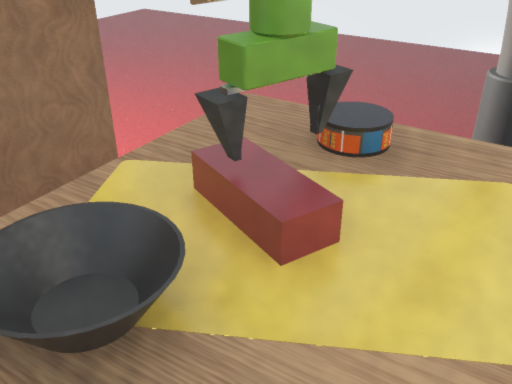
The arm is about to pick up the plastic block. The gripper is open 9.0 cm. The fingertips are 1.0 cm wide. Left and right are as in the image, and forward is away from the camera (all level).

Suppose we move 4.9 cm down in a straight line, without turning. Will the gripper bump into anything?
Yes.
